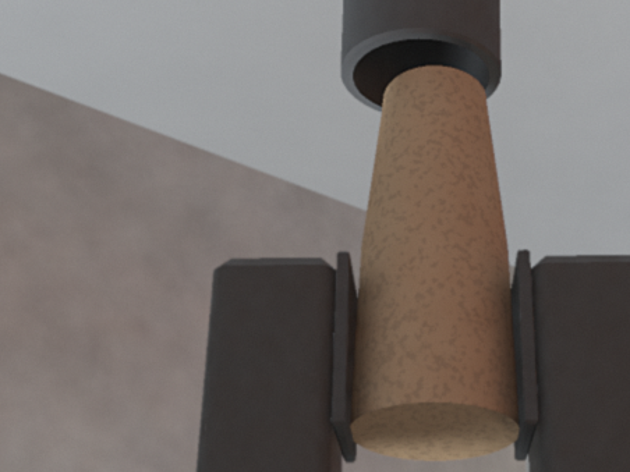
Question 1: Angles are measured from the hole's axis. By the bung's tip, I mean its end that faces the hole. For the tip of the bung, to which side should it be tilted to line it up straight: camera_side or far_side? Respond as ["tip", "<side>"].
["tip", "camera_side"]
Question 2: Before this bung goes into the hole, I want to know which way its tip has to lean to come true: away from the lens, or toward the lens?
Toward the lens
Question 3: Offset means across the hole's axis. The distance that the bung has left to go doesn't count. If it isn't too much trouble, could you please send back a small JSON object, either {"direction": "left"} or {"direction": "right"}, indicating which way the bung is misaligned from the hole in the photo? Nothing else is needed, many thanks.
{"direction": "right"}
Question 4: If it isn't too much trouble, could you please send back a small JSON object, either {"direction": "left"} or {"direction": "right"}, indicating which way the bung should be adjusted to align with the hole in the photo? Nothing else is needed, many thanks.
{"direction": "left"}
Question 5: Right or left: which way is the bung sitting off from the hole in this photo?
right
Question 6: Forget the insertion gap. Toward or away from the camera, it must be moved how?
Away from the camera
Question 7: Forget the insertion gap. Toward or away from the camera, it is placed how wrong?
Too much toward the camera
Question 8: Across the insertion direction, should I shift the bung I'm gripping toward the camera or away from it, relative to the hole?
I should shift it away from the camera.
